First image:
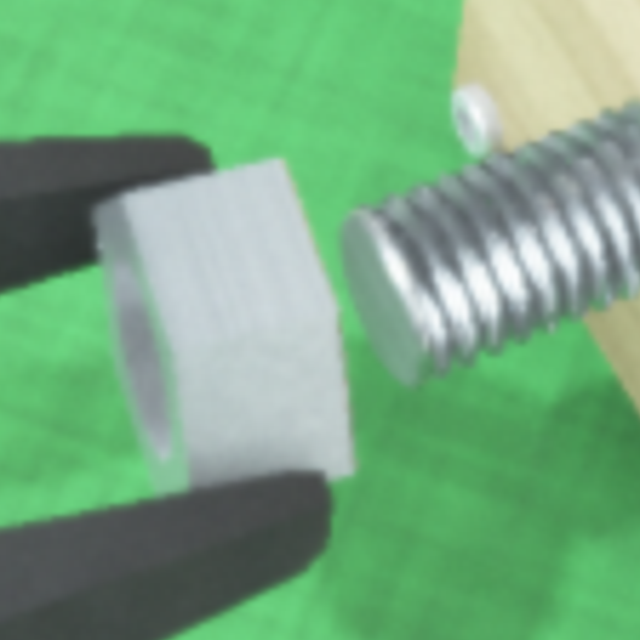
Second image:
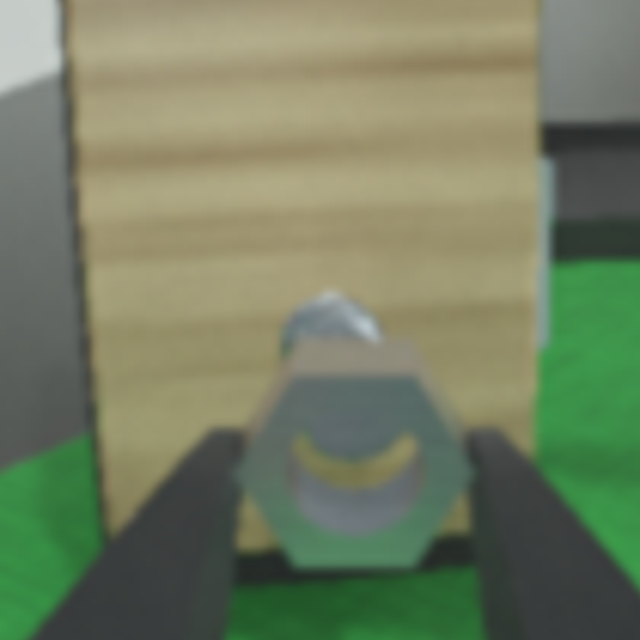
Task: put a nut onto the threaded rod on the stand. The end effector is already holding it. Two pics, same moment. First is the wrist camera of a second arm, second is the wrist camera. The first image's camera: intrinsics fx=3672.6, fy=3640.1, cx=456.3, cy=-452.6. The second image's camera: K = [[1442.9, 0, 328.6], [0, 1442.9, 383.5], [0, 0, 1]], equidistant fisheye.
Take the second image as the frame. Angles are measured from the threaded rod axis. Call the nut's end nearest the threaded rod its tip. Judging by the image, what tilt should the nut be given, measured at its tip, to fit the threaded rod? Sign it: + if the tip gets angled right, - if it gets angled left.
-8°
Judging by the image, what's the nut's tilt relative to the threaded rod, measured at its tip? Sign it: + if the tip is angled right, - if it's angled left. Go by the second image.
8°
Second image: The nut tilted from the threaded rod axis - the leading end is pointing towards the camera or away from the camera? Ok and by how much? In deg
3° away
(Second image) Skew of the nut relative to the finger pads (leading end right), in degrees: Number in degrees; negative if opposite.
0
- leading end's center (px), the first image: [302, 317]
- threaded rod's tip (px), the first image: [377, 301]
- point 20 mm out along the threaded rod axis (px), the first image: [78, 421]
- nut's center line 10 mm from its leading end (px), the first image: [145, 356]
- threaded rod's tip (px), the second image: [357, 411]
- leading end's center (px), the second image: [354, 430]
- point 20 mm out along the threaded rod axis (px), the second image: [390, 496]
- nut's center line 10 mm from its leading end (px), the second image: [354, 472]
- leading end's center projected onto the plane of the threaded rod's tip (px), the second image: [347, 412]
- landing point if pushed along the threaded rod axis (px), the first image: [371, 289]
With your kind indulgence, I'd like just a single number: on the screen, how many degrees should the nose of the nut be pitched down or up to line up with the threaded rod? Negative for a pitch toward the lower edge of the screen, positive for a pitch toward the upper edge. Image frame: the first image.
+8°
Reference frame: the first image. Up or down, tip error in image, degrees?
Down 8°
